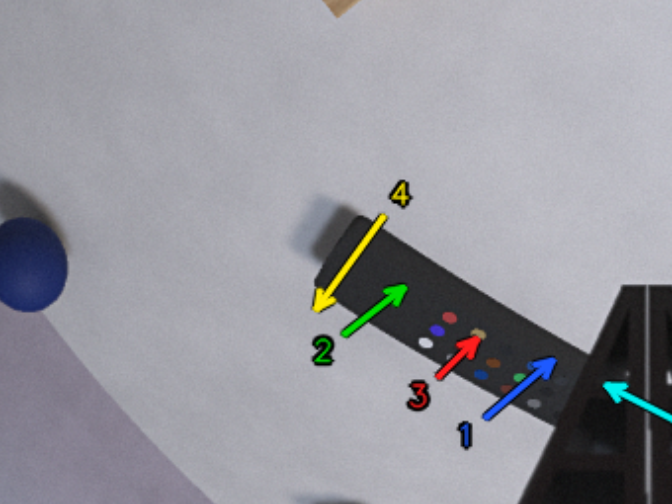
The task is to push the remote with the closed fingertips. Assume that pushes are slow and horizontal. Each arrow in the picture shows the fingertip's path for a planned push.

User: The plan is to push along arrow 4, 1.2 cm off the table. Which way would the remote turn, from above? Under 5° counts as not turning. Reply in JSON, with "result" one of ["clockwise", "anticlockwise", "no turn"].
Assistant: {"result": "anticlockwise"}
